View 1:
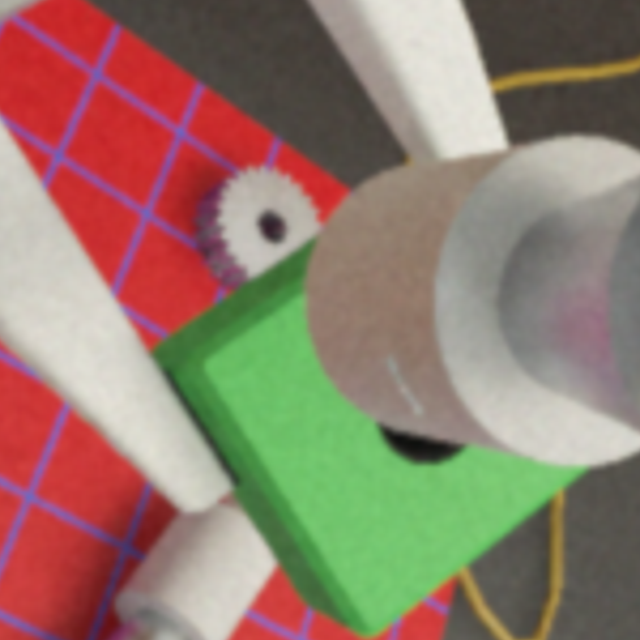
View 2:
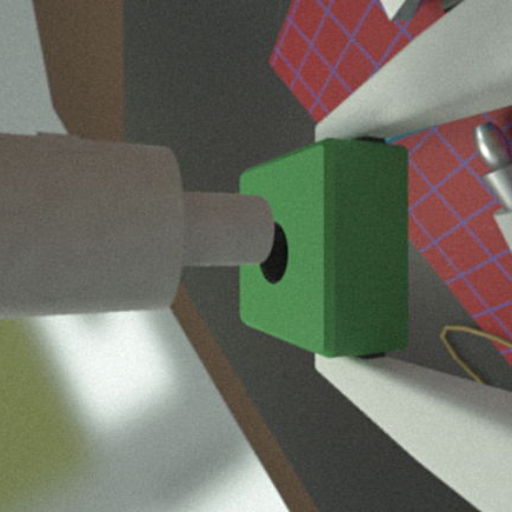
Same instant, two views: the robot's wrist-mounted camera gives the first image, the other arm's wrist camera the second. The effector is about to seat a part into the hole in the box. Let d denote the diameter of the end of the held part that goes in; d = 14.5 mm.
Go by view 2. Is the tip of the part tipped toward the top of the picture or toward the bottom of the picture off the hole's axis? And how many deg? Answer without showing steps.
0°

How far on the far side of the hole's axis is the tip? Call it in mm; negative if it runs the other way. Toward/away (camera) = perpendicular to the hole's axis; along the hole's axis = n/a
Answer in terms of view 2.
-21

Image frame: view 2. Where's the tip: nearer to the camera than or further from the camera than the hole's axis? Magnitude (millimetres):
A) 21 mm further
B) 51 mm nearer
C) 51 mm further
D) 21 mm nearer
D

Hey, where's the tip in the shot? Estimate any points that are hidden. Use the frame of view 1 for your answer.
(362, 297)

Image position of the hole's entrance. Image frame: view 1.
(429, 405)

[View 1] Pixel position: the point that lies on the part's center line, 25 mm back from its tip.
(448, 298)

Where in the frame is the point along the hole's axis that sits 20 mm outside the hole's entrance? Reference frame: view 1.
(494, 416)

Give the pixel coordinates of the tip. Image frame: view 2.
(258, 229)

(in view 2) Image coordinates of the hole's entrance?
(272, 252)

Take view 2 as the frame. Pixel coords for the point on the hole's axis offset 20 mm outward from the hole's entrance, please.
(201, 253)

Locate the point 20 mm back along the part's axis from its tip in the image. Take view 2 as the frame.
(164, 228)

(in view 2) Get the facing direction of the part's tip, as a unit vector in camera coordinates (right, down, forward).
[0.93, 0.00, 0.36]

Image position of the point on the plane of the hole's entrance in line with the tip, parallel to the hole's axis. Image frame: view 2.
(318, 230)

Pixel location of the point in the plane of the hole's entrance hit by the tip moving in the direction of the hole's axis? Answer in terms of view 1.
(321, 296)

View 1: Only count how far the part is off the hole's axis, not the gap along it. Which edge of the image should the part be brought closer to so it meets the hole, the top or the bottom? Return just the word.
bottom

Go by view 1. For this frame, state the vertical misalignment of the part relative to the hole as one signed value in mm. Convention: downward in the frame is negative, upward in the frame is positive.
+13 mm
